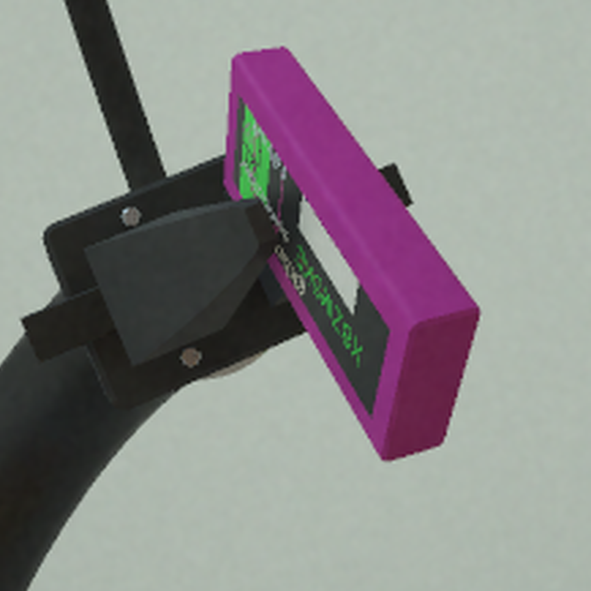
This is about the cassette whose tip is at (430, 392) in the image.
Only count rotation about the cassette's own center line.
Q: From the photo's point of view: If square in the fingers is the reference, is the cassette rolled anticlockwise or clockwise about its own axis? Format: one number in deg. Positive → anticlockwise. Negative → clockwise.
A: -13
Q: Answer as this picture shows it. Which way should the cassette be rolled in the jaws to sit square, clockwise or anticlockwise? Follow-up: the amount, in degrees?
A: 13° anticlockwise
